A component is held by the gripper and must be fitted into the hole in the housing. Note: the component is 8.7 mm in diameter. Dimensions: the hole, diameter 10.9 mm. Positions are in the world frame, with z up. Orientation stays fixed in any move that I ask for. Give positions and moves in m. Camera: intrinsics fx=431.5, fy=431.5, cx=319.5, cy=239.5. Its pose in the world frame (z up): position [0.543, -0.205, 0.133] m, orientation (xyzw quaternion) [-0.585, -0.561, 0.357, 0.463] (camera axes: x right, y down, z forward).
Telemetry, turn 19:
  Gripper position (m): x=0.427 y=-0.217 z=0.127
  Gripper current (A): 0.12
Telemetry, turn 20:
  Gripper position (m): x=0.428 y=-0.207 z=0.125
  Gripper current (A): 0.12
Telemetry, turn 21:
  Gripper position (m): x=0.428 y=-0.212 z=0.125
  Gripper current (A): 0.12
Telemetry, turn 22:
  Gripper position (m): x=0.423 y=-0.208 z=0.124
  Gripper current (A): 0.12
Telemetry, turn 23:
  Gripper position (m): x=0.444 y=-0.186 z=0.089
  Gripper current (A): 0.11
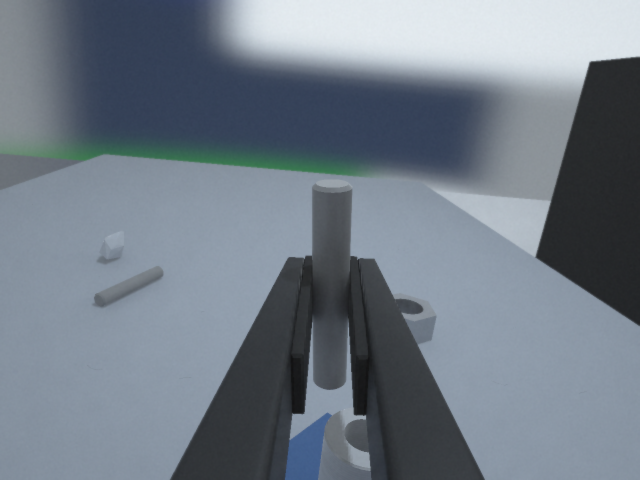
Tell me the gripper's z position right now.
0.089 m
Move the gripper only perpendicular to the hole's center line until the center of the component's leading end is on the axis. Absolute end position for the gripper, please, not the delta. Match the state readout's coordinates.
x=0.455 y=-0.178 z=0.089
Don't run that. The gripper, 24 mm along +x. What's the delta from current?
x=0.024 y=0.000 z=0.000
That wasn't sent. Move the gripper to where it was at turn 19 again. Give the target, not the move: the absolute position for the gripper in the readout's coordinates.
x=0.427 y=-0.217 z=0.127
